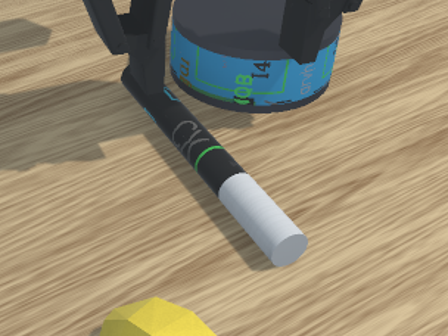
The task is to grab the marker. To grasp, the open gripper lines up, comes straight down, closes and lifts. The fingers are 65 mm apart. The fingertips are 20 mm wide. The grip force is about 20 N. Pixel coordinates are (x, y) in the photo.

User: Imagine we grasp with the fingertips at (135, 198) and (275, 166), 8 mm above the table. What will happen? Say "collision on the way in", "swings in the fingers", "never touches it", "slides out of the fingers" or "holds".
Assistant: holds
